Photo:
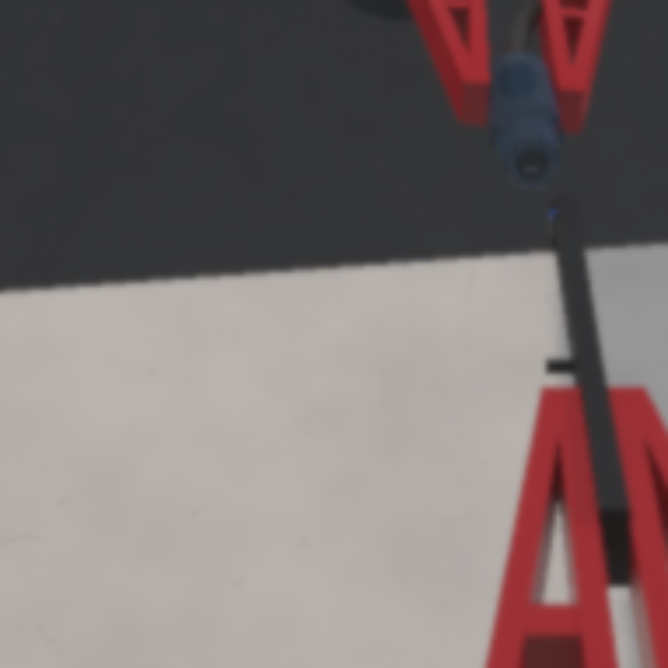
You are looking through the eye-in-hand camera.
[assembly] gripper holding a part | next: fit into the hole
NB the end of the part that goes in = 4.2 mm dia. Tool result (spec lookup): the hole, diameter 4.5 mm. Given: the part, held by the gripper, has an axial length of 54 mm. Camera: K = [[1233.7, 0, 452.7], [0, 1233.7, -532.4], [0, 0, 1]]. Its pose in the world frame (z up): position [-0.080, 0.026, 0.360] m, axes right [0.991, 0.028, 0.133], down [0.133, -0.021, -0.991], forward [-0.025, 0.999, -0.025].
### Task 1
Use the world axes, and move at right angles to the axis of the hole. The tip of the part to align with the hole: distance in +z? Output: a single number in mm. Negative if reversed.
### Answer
-1.5
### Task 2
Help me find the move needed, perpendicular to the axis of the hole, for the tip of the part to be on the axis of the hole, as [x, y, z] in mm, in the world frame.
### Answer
[-3.0, -0.2, -1.5]
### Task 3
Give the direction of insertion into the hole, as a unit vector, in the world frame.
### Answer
[-0.06, 1.00, -0.02]
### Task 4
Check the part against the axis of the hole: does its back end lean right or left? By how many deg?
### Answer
1.9 deg left
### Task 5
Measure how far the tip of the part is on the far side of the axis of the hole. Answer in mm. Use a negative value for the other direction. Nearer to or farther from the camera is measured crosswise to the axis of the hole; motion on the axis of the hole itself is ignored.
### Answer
-0.5
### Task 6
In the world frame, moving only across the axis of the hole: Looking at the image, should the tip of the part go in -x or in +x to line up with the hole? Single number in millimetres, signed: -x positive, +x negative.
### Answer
3.0
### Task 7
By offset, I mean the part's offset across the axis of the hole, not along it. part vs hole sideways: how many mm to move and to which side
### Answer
3.3 mm, left
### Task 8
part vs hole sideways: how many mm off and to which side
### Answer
3.3 mm, right
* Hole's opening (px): (531, 163)
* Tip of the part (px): (563, 204)
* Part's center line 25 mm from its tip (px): (582, 333)
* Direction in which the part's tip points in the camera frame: [0.00, -0.01, 1.00]
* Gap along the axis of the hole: 11.7 mm
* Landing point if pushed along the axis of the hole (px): (553, 156)
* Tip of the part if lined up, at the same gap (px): (540, 212)
